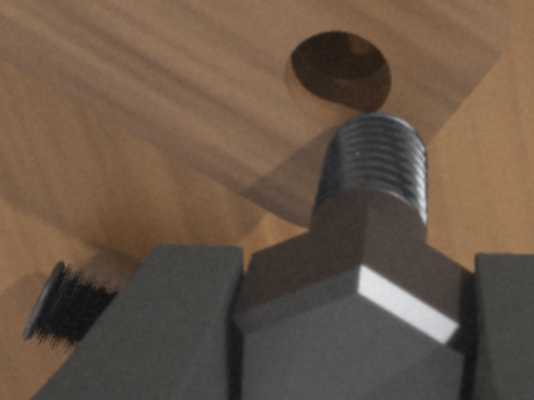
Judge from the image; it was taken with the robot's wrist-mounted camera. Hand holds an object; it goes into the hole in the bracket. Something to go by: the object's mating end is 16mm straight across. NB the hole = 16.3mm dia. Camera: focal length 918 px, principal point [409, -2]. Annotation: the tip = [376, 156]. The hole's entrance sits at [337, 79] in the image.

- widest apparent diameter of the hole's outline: 107 px
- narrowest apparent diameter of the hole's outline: 94 px
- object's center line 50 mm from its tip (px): [350, 388]
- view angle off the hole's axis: 28.9°
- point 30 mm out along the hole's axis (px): [315, 196]
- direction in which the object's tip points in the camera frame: [0.02, -0.31, 0.95]
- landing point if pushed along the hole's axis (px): [377, 145]
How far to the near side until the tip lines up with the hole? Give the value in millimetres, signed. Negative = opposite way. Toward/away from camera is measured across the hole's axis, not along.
10.7
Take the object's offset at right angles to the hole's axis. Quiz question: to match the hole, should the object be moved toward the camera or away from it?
Toward it
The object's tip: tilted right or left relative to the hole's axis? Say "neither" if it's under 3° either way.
neither
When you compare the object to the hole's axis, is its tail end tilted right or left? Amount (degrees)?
left, 0.7°
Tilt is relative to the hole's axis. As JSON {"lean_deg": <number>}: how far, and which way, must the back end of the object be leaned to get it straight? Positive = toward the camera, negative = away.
{"lean_deg": -5.3}
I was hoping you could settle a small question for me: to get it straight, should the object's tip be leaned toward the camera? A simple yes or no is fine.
Yes
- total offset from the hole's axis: 13.1 mm
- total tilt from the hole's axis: 5.4°
